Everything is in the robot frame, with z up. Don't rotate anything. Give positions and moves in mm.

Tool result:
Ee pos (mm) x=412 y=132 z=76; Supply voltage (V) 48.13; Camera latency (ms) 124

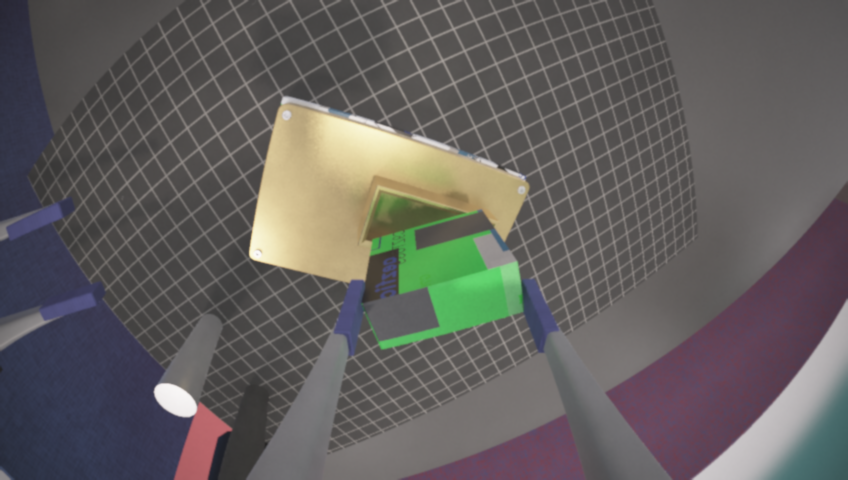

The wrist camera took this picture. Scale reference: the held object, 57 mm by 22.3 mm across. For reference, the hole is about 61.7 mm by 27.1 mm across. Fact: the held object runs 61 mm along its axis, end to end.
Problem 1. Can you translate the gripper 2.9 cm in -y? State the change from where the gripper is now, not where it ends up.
x=0 y=-29 z=0
